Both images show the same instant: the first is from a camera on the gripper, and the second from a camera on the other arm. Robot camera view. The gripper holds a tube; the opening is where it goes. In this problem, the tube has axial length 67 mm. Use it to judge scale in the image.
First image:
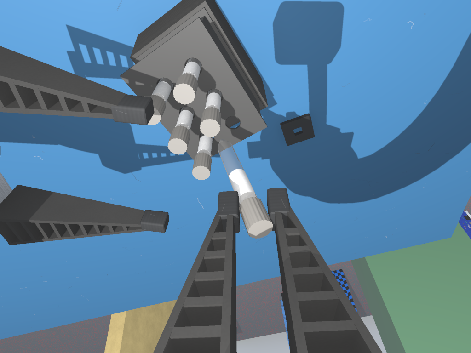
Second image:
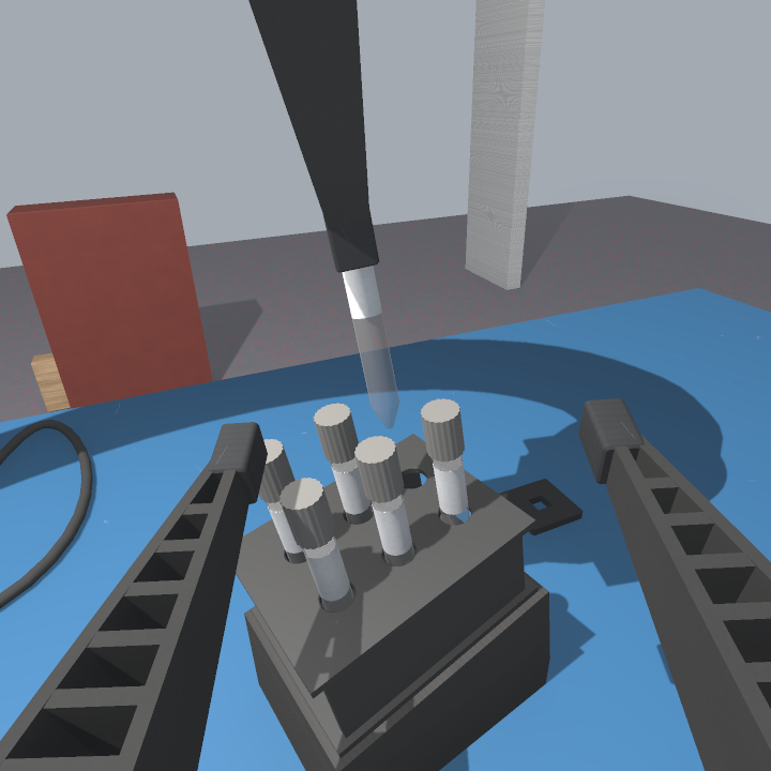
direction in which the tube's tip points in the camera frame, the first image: [-0.26, -0.60, 0.76]
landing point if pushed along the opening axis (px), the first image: (223, 118)

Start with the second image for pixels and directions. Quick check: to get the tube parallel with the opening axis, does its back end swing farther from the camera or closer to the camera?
closer

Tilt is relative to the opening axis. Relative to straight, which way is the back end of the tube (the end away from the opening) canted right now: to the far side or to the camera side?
Far side
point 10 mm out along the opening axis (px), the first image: (232, 131)
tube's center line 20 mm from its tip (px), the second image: (376, 361)
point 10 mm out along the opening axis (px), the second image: (407, 454)
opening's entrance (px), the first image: (232, 123)
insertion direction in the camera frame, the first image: [0.00, -0.63, 0.78]
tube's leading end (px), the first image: (221, 140)
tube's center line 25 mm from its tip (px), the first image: (233, 166)
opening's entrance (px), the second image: (412, 477)

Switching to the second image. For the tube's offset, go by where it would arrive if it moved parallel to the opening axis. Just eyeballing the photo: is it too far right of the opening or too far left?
It's too far left.
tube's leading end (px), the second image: (390, 427)

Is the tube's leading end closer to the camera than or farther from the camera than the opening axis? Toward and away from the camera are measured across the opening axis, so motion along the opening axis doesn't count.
closer

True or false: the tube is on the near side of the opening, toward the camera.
True
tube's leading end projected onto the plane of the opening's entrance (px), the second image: (403, 492)

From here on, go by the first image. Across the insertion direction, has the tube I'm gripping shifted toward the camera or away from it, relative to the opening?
It has shifted toward the camera.

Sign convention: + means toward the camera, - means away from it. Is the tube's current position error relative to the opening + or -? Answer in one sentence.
The error is +.
